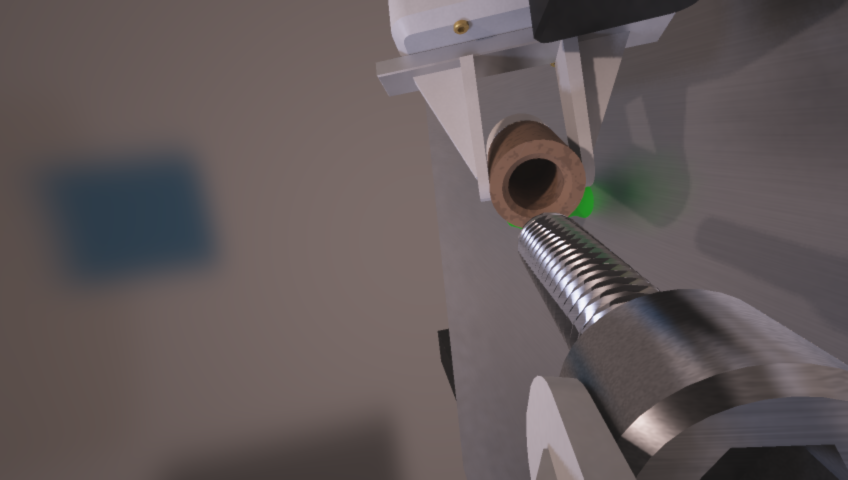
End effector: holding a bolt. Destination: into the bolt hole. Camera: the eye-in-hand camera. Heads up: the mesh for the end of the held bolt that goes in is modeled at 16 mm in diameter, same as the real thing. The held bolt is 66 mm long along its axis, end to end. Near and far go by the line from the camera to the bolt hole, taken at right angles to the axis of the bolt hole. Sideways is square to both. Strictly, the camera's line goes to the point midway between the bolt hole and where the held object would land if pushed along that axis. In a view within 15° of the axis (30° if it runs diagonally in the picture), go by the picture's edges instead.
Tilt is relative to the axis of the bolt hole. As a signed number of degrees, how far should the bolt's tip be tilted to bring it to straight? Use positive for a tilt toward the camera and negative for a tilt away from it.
+5°

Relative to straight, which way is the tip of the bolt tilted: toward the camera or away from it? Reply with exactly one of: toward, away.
away

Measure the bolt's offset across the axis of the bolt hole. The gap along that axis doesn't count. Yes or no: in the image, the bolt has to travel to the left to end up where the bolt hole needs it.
No

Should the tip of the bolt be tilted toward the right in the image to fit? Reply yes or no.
yes

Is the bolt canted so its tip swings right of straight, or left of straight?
Left

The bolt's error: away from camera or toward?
Away from the camera.

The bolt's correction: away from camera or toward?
Toward the camera.

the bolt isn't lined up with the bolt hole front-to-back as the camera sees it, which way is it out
back, away from the camera
